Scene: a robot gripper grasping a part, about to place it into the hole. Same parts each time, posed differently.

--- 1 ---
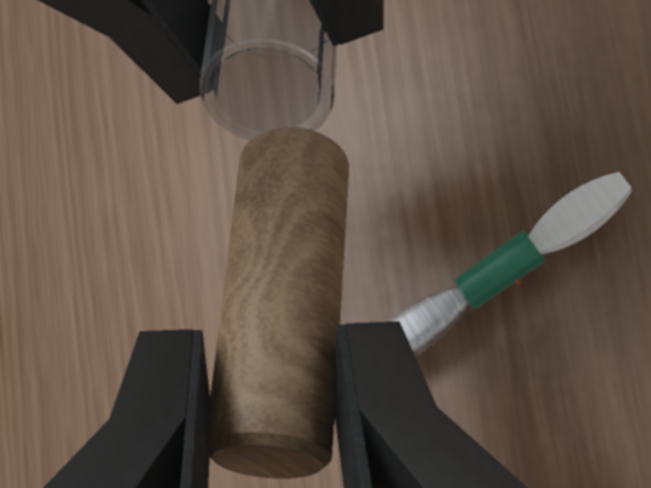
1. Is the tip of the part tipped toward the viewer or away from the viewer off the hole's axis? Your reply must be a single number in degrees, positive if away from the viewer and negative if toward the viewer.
-1
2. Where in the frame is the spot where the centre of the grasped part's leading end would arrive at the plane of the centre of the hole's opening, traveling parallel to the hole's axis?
(299,100)
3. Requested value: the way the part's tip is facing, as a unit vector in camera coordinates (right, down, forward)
[0.08, -0.93, 0.35]
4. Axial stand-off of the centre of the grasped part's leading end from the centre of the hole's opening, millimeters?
13.6 mm

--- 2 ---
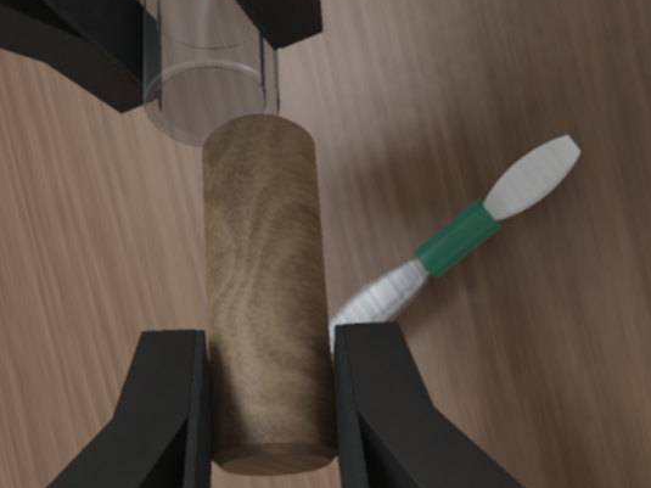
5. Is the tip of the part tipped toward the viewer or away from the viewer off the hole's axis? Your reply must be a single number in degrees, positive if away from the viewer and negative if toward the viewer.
2
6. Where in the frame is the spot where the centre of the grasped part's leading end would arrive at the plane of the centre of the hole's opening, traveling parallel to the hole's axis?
(256,89)
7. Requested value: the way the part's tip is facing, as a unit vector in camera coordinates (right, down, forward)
[-0.05, -0.97, 0.25]
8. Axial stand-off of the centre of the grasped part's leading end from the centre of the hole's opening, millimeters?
11.0 mm

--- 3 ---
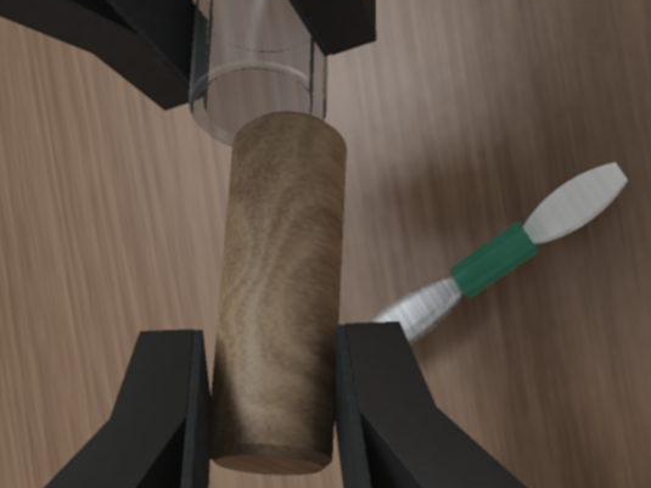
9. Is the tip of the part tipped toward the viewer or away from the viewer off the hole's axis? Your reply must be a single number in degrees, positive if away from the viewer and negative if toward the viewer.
0
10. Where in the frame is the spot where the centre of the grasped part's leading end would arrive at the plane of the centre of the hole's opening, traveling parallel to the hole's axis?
(291,96)
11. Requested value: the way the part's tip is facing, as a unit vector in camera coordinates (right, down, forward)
[0.06, -0.97, 0.23]
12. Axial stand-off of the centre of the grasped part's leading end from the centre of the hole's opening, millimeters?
9.0 mm

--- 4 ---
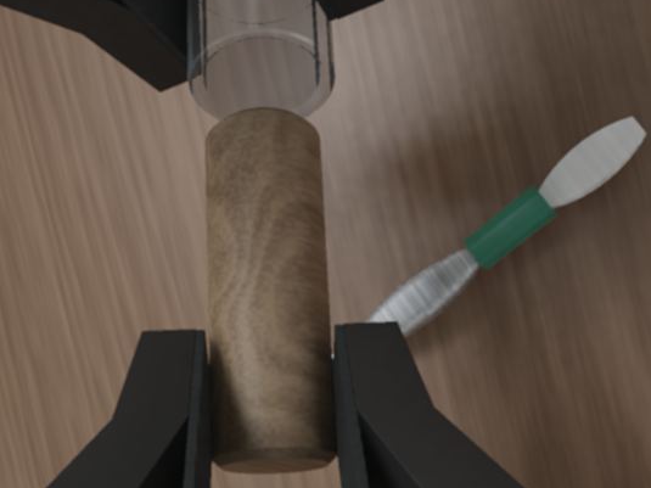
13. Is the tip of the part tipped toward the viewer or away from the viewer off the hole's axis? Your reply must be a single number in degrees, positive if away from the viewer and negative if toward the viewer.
-1
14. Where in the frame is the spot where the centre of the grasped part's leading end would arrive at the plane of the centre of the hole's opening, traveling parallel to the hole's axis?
(260,92)
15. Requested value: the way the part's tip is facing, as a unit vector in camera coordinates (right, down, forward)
[-0.04, -0.98, 0.20]
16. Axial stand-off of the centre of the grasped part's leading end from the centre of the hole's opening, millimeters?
8.6 mm

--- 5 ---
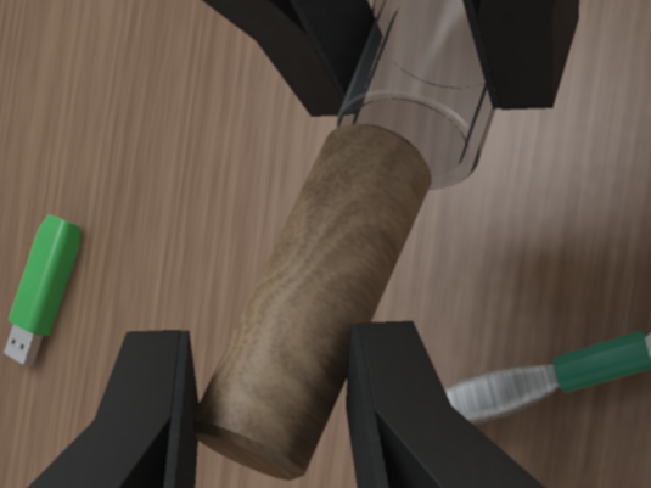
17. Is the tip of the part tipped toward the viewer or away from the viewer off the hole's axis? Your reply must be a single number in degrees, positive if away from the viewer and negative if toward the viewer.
0
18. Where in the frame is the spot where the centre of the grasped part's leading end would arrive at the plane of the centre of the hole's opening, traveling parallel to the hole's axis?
(385,144)
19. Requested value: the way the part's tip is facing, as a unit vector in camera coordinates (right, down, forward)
[0.40, -0.89, 0.21]
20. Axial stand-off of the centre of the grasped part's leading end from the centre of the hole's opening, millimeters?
3.0 mm

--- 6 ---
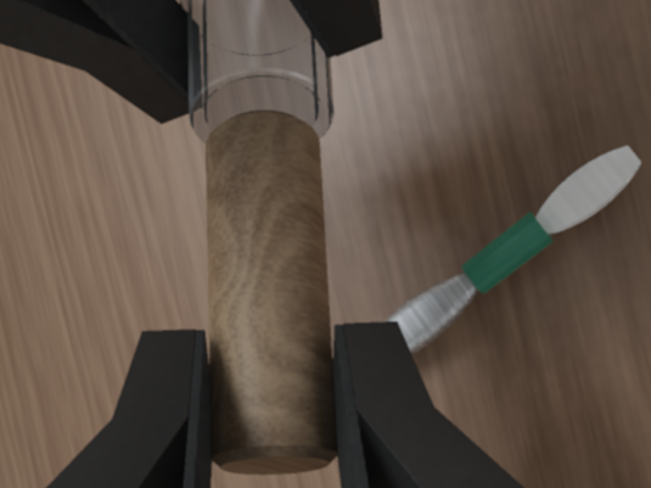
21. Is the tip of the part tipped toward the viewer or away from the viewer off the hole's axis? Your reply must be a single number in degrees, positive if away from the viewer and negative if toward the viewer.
0
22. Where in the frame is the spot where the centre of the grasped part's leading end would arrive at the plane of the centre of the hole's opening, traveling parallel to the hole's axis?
(261,120)
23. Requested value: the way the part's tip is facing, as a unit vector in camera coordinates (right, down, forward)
[-0.04, -0.97, 0.22]
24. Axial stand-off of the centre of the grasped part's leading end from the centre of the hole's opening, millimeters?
4.0 mm

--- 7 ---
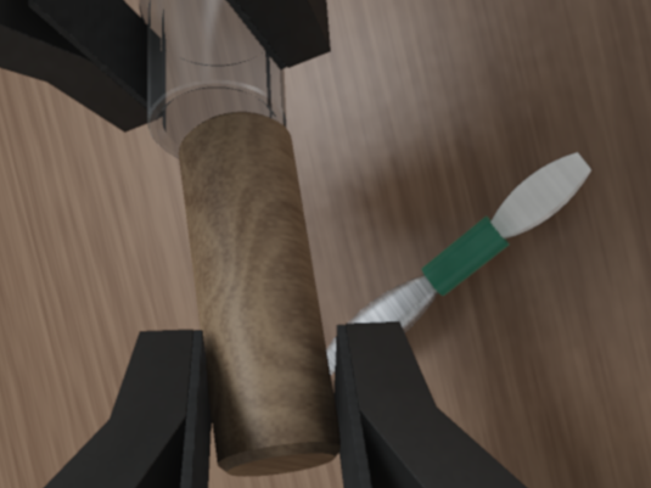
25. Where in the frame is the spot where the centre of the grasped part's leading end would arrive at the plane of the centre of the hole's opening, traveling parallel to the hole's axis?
(233,110)
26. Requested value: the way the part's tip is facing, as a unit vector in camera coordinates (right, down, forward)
[-0.14, -0.97, 0.22]
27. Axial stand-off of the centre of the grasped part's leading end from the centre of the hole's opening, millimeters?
6.3 mm

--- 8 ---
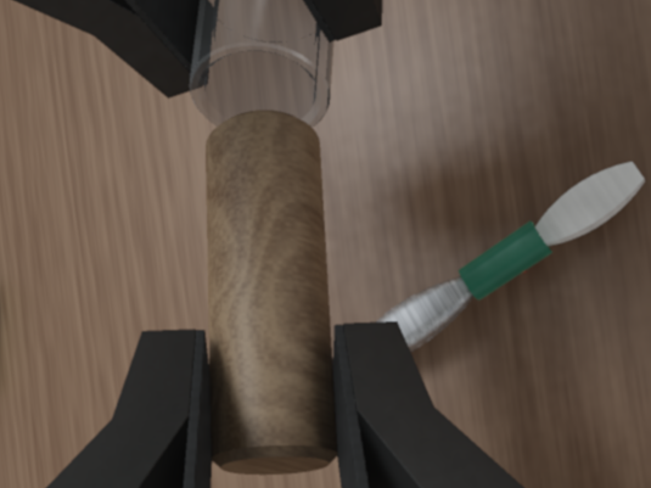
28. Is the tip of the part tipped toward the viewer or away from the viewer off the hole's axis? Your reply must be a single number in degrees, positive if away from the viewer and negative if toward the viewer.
-2
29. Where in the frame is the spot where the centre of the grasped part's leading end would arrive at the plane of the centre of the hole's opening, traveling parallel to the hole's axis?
(267,92)
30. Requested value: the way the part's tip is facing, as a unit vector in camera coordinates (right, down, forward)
[-0.04, -0.97, 0.22]
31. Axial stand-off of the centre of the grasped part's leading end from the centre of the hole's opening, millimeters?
9.7 mm
